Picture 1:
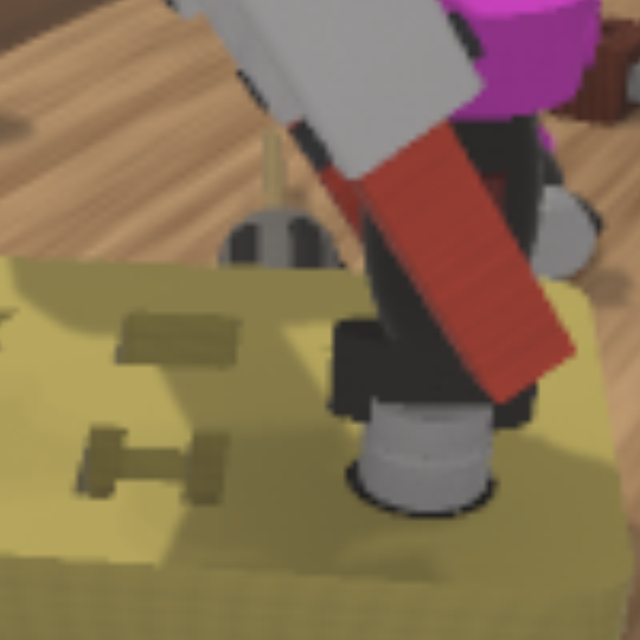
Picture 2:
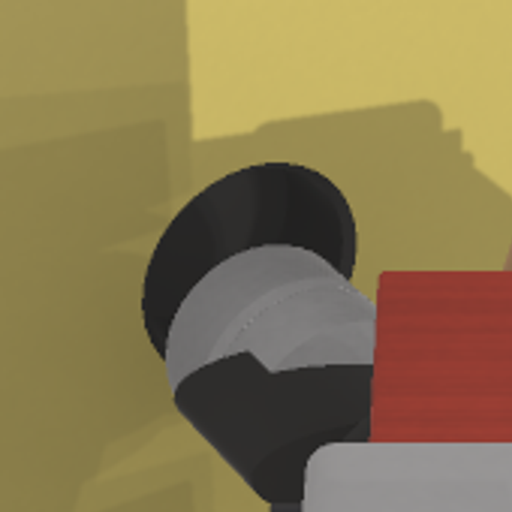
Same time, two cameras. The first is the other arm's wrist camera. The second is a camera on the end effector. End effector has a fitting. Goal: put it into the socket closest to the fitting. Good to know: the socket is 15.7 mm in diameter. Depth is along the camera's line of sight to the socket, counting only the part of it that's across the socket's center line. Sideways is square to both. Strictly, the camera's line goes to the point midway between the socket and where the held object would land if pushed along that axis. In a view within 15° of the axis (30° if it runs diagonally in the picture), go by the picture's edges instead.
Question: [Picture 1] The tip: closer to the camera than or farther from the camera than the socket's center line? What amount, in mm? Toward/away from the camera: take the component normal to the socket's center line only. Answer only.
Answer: closer, 3 mm
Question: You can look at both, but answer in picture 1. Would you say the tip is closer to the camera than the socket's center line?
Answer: yes
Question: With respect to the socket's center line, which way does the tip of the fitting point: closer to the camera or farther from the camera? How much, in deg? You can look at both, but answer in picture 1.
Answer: farther, 1 deg
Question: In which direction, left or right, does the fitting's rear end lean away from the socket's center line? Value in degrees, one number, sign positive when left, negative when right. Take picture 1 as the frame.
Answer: 0
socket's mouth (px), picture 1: [420, 480]
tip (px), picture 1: [422, 480]
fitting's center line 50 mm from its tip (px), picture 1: [467, 50]
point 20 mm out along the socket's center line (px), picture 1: [437, 323]
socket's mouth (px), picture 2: [251, 274]
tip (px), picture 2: [252, 332]
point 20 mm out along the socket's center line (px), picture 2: [403, 415]
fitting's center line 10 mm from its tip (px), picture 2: [325, 403]
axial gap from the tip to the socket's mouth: 2 mm
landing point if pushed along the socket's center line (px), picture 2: [238, 318]
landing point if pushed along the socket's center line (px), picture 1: [420, 495]
